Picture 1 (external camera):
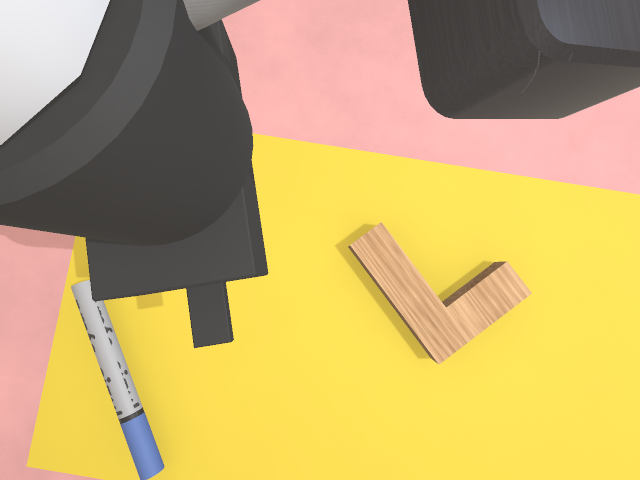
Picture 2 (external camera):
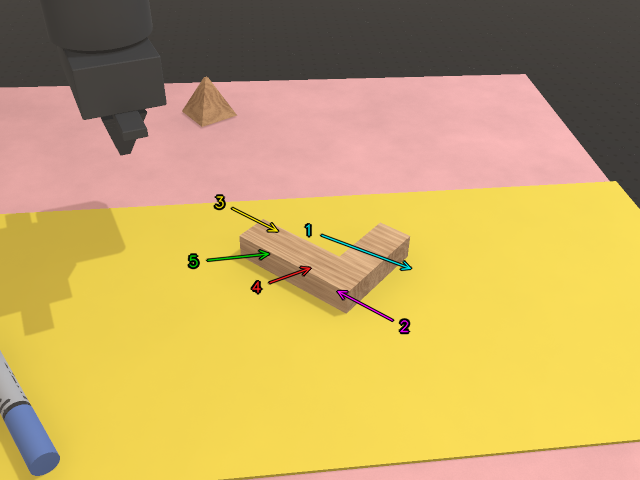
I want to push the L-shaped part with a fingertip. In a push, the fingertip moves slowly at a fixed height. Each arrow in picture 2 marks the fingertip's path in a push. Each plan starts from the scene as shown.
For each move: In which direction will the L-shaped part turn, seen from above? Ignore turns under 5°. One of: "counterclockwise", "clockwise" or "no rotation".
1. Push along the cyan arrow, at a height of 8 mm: clockwise
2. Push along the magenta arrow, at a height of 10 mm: clockwise
